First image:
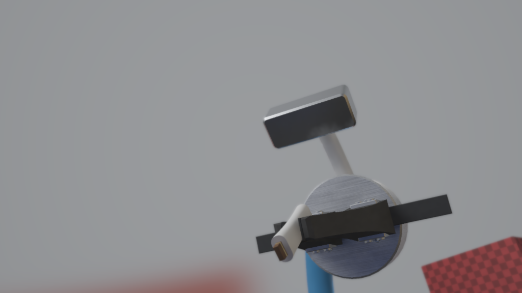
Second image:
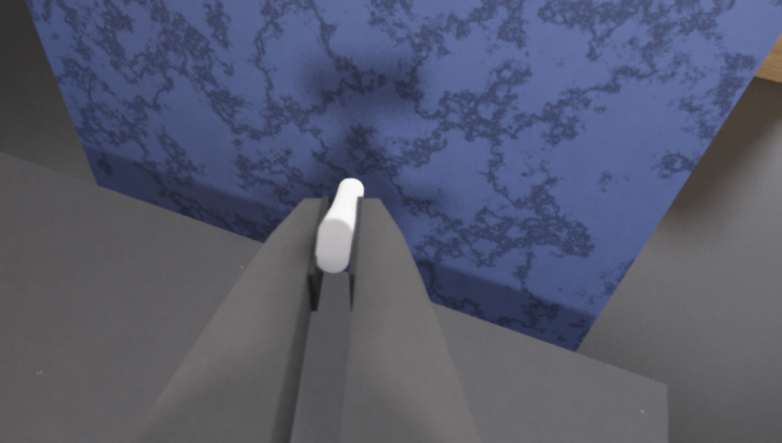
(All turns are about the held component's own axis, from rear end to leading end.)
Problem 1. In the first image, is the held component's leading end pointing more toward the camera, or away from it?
toward

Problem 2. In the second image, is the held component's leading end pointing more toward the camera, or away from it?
away

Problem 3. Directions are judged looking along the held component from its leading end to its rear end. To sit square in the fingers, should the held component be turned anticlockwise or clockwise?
clockwise

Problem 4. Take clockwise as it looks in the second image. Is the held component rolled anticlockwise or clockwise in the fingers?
clockwise
